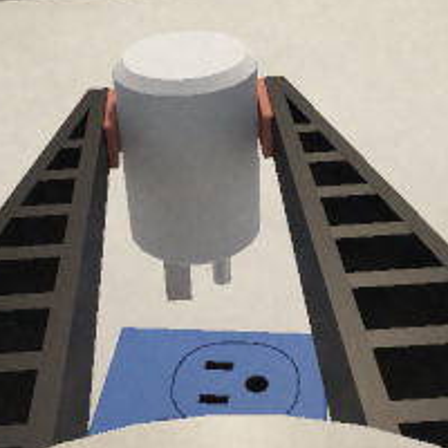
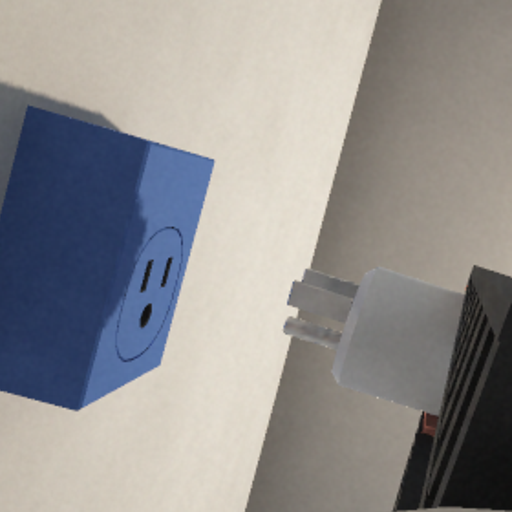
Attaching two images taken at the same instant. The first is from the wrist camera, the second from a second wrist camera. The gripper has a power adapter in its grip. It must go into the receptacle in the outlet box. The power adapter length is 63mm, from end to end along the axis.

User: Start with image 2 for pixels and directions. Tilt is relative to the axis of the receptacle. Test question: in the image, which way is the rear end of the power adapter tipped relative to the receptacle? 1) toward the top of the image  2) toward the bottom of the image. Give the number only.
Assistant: 2
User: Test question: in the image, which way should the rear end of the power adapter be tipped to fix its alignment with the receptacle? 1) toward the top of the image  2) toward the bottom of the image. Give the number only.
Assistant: 1
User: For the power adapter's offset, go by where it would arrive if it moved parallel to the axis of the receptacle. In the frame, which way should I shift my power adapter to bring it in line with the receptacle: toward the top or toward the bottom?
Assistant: bottom
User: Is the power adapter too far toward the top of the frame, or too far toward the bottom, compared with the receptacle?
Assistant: Too far toward the top
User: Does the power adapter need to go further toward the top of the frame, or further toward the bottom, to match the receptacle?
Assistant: Further toward the bottom
